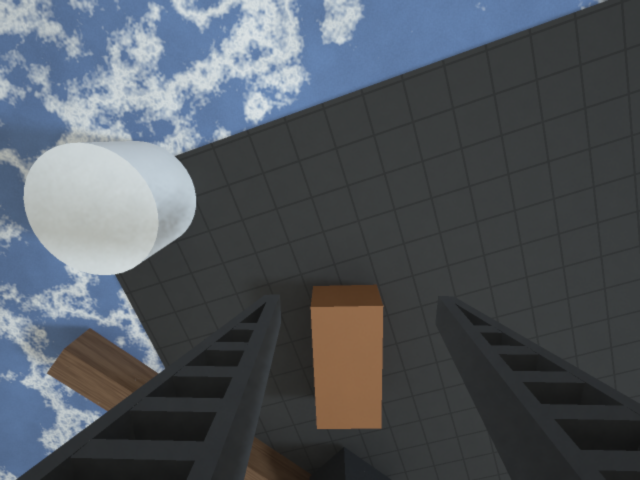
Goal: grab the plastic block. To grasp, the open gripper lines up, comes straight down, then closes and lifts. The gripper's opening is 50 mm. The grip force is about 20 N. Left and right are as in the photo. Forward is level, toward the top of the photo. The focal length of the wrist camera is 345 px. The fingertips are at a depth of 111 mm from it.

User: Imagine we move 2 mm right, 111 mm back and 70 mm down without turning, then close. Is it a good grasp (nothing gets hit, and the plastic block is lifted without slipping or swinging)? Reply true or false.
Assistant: true
